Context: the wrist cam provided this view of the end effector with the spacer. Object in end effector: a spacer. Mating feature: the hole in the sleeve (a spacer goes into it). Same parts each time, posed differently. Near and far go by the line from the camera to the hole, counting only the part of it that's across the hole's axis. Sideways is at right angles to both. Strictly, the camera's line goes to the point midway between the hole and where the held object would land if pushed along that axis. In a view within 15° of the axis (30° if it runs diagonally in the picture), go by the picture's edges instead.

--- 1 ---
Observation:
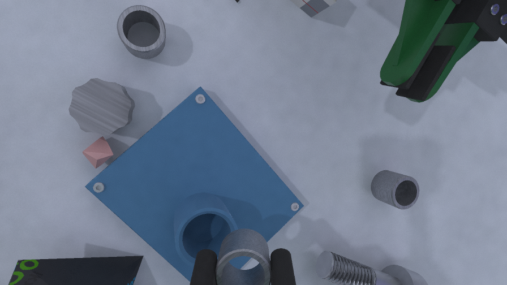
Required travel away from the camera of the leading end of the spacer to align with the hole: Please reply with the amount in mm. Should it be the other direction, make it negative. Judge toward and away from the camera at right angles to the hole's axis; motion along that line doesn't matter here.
-9.6

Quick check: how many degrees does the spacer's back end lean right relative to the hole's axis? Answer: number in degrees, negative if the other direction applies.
-14

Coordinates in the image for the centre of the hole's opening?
(207, 238)

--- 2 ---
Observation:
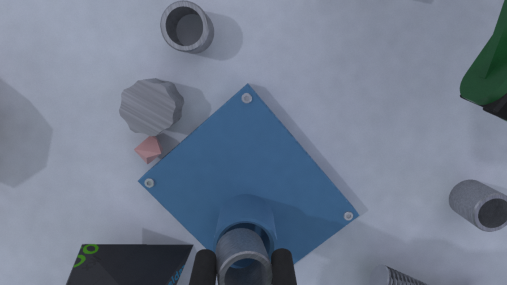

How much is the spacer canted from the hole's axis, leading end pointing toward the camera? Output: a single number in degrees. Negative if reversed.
-4

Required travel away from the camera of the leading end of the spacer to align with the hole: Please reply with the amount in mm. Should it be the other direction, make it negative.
0.5

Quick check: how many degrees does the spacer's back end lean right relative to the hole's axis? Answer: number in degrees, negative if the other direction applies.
8

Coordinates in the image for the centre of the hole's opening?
(245, 247)

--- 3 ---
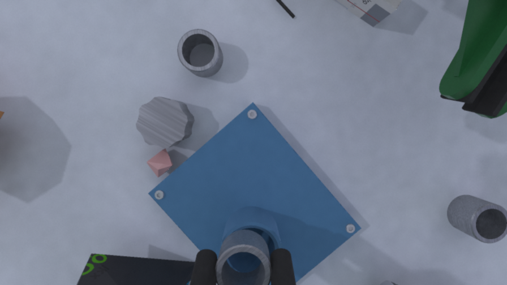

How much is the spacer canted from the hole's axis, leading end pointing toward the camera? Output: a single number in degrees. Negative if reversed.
-4

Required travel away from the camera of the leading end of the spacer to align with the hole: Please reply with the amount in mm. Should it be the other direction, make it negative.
3.1

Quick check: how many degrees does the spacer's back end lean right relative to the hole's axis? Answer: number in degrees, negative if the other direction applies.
0

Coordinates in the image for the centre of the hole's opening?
(251, 252)

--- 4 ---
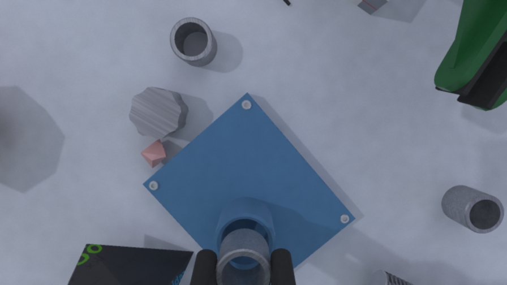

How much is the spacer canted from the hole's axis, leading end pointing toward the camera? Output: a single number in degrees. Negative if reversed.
0

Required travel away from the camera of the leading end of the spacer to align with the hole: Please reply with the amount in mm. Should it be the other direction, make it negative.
0.0

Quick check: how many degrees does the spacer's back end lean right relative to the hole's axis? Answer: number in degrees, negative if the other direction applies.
0

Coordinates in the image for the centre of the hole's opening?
(244, 243)

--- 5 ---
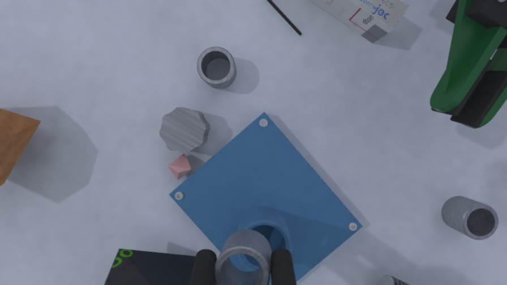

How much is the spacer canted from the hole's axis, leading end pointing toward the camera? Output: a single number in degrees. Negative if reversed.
-1

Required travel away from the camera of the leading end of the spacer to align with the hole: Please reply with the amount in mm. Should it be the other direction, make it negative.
8.7

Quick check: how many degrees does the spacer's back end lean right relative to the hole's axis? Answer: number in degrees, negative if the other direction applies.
-5

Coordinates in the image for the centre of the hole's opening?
(264, 247)

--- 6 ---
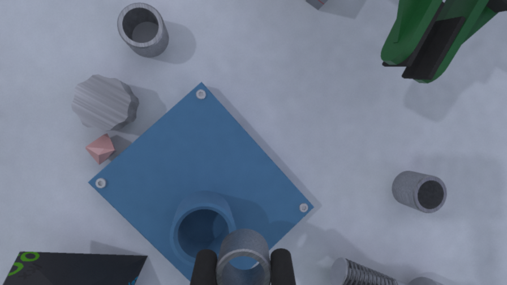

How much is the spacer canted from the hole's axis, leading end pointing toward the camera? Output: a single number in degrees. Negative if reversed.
2

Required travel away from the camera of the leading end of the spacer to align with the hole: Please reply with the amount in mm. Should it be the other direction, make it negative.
-11.4

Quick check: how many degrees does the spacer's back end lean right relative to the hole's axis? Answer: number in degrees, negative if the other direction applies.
-9

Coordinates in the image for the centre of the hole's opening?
(203, 235)

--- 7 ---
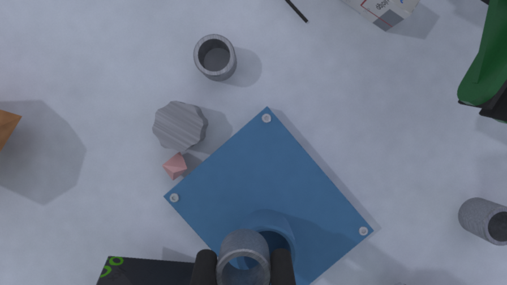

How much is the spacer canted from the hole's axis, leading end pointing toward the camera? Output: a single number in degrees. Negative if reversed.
2

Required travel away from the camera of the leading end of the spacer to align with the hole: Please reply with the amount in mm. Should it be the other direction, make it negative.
7.1

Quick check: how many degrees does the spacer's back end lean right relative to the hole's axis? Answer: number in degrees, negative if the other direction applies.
0

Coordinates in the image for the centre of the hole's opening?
(267, 255)

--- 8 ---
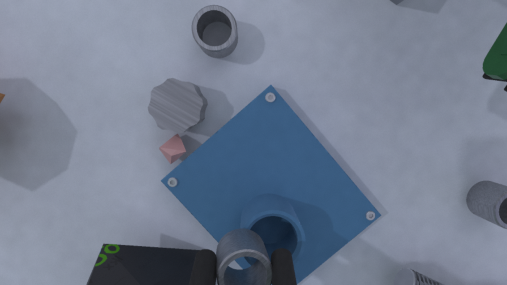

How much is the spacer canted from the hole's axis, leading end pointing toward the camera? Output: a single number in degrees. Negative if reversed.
1

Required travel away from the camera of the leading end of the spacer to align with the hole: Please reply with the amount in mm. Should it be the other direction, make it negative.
-2.7

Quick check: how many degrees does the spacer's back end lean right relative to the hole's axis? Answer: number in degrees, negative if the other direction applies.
6

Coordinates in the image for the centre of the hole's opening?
(272, 241)
